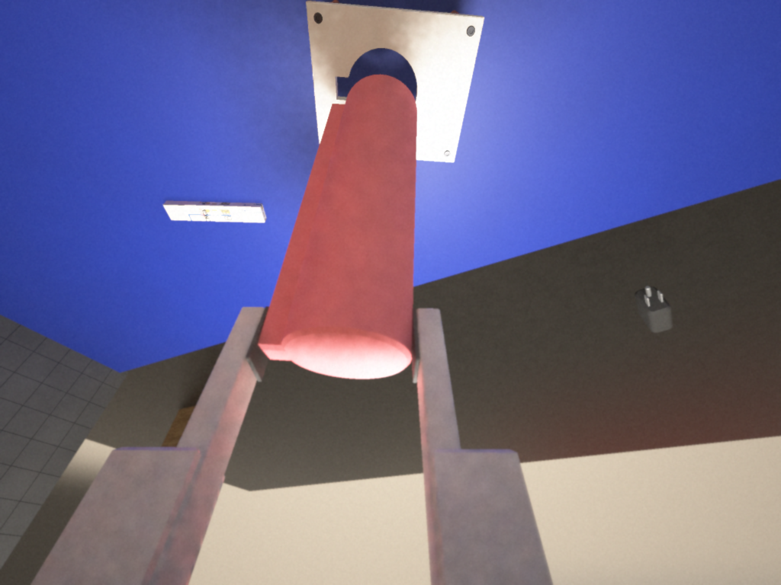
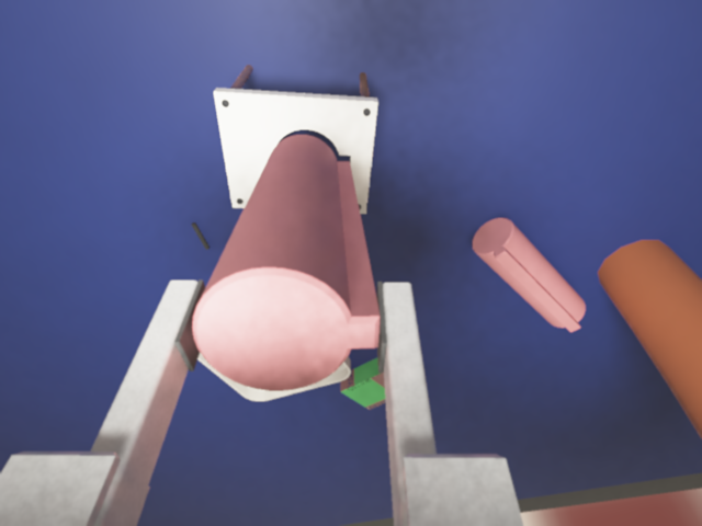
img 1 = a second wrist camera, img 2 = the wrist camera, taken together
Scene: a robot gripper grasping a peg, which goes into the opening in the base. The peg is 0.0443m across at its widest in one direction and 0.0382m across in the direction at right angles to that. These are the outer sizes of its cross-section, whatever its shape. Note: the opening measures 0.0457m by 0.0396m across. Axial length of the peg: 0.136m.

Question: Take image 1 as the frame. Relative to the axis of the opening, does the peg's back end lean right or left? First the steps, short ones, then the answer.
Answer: Tip at (381, 113)
50 mm back along its center line: (372, 174)
If it were straight, that would be at (377, 153)
The difference has a component of 5.5 px left
At about 2.32 px/mm, that's 5.5 / 2.32 = 2.4 mm
Its back end leans asin(2.4 / 50) = 3° that way, so its tip points right
So: left
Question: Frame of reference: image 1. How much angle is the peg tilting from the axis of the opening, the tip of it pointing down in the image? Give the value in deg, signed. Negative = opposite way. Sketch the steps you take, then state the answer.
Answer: Tip at (381, 113)
50 mm back along its center line: (372, 174)
If it were straight, that would be at (377, 153)
The difference has a component of 21.7 px down in the image
At about 2.29 px/mm, that's 21.7 / 2.29 = 9.5 mm
Its back end leans asin(9.5 / 50) = 11° that way, so its tip points up in the image
So: -11
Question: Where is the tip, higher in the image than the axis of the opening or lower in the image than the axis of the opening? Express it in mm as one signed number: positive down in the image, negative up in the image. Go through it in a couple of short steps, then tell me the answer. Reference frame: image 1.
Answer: Tip at (381, 113), opening at (382, 91)
Gap along the axis ≈ 20.2 mm
Pushed straight in, it lands at (382, 102)
Its miss has a component of 10.3 px down in the image
Scale that way ≈ 2.01 px/mm
Offset = 10.3 / 2.01 = 5.1 mm
So: +5.1
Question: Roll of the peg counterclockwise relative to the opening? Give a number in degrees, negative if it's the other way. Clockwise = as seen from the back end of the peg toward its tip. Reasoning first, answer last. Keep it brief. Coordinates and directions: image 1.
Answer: Across its tip, its midline runs from (341, 112) to (421, 115)
Matched to the opening, that would run from (341, 110) to (420, 117)
So it's rolled about 3° counterclockwise
So: +3
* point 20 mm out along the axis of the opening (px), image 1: (381, 102)
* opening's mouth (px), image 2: (306, 161)
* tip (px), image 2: (303, 170)
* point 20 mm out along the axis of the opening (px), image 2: (304, 178)
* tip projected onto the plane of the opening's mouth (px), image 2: (306, 153)
